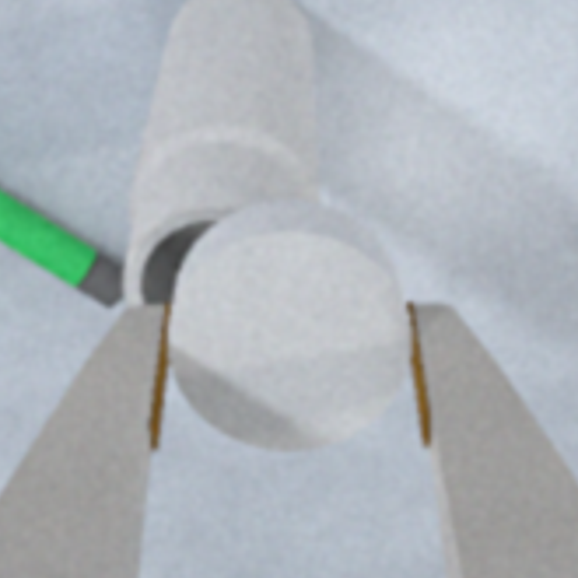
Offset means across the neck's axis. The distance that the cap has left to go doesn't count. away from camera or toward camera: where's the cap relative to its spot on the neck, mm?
toward camera, 2.7 mm
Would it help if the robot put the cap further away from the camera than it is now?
Yes
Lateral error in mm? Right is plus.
9.6 mm
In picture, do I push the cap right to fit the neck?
No
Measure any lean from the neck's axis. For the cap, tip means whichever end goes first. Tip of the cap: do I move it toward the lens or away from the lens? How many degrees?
Toward the lens, 7.7°
